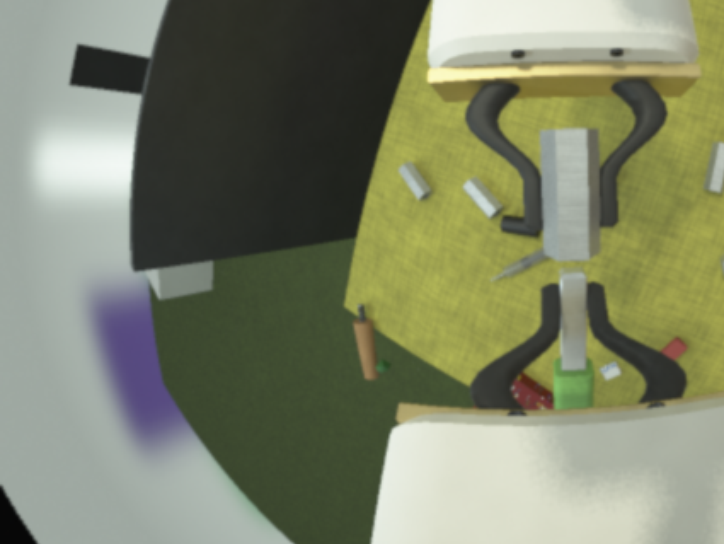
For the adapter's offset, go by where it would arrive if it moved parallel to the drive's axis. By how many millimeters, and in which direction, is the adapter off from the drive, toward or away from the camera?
3 mm away from the camera
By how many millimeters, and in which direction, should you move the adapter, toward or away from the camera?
3 mm toward the camera
